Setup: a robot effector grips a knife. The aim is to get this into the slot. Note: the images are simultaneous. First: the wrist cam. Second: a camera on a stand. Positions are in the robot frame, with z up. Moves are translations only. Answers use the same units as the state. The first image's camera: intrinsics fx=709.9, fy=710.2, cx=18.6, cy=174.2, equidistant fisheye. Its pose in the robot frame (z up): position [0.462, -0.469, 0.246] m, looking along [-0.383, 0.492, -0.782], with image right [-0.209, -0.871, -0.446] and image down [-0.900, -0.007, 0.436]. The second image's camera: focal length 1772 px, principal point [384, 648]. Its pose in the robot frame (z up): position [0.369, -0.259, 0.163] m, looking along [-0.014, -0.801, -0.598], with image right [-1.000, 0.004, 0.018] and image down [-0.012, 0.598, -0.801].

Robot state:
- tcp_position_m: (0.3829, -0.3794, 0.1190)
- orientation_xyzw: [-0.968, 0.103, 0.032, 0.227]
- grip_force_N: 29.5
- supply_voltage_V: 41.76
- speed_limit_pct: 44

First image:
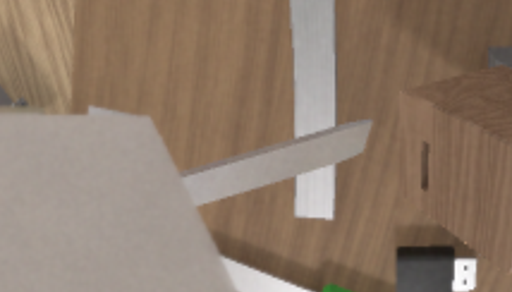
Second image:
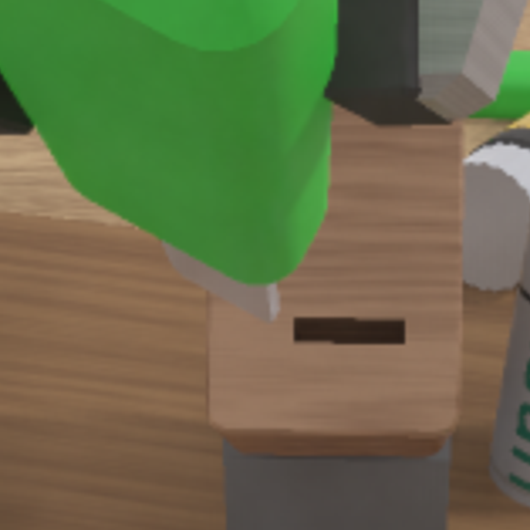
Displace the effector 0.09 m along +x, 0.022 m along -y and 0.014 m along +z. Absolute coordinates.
(0.4729, -0.4014, 0.1330)
